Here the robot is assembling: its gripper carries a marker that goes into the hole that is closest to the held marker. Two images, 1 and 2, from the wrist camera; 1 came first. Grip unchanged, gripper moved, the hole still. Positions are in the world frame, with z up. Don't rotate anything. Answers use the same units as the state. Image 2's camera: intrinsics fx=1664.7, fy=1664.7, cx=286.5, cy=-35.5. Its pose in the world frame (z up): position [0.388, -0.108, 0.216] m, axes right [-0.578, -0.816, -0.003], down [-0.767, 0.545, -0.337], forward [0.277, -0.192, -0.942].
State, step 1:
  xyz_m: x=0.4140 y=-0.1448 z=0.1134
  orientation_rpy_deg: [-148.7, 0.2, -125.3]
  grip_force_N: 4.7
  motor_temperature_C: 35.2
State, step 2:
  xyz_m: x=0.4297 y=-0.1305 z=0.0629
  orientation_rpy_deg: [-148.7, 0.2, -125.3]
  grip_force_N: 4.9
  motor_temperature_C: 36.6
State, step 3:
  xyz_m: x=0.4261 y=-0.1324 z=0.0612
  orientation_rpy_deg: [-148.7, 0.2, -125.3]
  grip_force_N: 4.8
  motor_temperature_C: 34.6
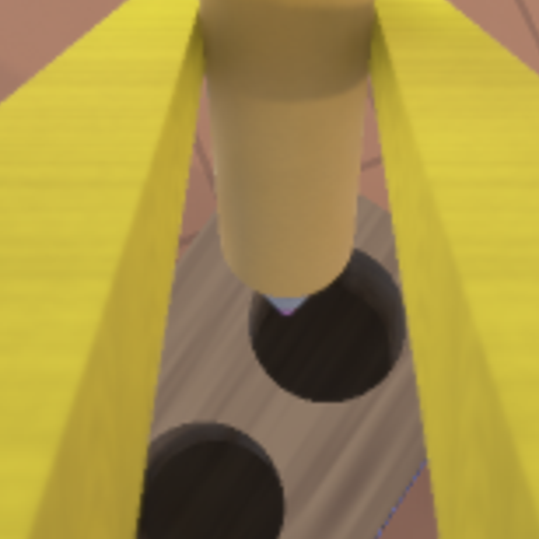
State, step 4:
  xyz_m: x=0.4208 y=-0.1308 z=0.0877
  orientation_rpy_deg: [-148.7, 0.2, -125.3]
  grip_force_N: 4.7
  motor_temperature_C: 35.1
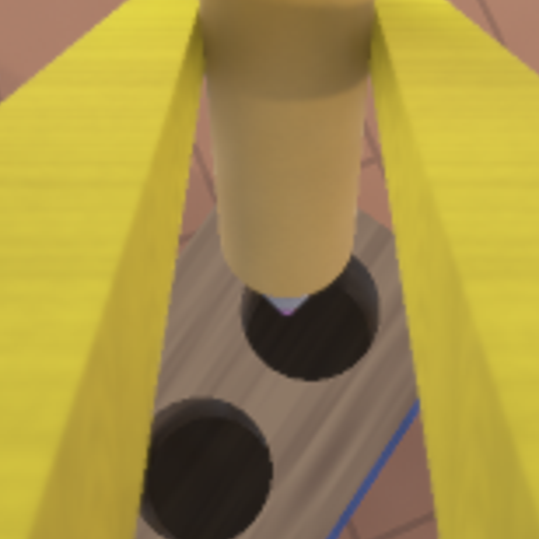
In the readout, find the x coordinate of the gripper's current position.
0.4208 m
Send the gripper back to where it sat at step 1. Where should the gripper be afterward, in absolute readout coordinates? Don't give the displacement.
x=0.4140 y=-0.1448 z=0.1134
